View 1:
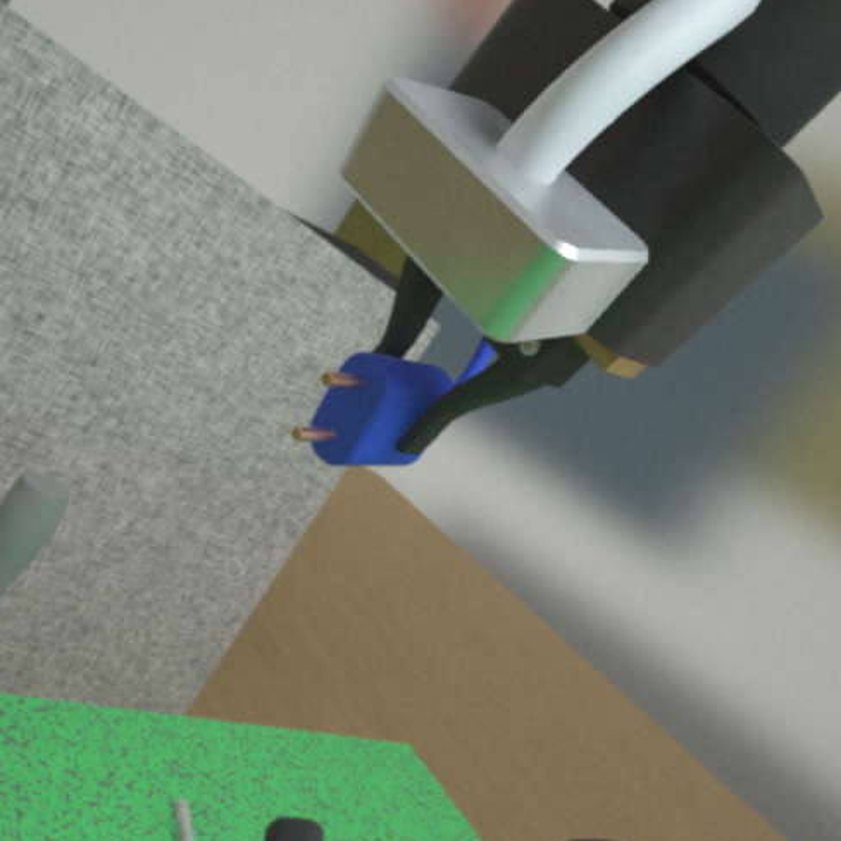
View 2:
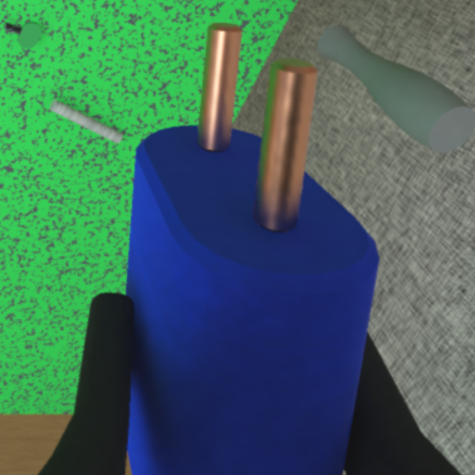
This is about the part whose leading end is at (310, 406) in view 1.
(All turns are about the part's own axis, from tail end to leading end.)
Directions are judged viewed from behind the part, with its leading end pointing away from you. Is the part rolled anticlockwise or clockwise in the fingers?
clockwise
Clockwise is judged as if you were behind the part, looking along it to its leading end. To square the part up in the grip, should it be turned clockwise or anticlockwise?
anticlockwise
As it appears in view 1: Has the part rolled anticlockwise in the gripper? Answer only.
yes
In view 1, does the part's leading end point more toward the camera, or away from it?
toward
